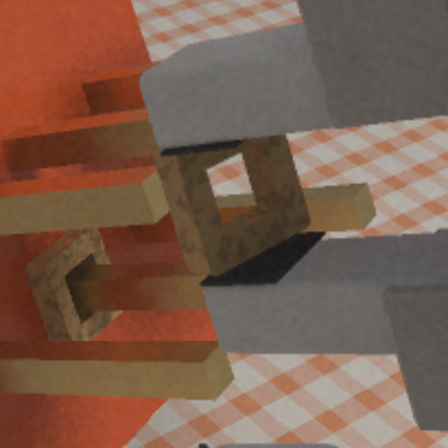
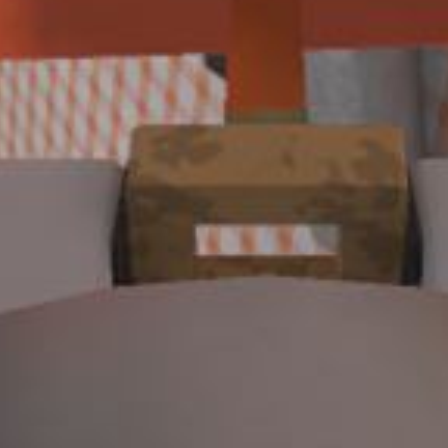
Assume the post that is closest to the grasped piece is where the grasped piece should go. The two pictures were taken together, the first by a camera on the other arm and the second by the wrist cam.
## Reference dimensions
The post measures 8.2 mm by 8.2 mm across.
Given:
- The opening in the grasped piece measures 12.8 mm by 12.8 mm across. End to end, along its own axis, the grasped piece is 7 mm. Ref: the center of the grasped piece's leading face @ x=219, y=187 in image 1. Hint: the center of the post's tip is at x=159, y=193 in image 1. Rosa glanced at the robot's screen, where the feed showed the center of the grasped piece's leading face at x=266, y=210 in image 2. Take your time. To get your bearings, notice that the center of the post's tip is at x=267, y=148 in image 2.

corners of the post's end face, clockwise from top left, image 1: x=142, y=182, x=163, y=164, x=176, y=204, x=155, y=223
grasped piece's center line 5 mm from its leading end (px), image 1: x=238, y=189
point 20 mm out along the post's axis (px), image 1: x=259, y=184
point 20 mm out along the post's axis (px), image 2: x=267, y=259
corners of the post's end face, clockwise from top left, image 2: x=223, y=112, x=307, y=109, x=309, y=184, x=227, y=187
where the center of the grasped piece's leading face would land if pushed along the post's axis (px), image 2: x=266, y=146
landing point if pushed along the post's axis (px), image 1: x=160, y=193
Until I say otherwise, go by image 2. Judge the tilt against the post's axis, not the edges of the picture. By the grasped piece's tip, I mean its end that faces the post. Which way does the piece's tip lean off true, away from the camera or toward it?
Toward
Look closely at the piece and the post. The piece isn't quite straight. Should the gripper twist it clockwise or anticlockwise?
anticlockwise
